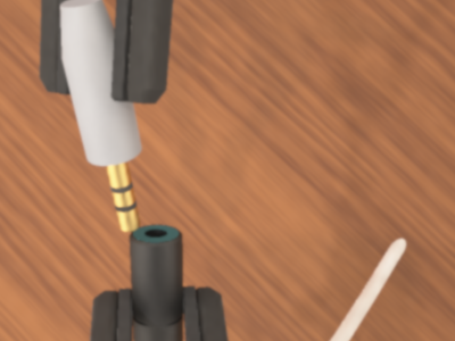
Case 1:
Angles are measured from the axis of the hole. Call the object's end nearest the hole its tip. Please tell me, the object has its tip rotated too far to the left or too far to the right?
Too far to the right.
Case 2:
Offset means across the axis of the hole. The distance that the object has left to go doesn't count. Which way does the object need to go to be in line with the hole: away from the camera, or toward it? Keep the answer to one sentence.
It needs to go away from the camera.
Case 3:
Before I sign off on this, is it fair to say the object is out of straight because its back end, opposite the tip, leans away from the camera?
No
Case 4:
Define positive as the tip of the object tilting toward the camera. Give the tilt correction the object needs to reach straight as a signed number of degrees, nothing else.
11
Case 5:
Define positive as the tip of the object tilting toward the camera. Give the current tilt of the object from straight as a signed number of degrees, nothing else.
-11
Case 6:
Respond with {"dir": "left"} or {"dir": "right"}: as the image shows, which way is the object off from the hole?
{"dir": "left"}
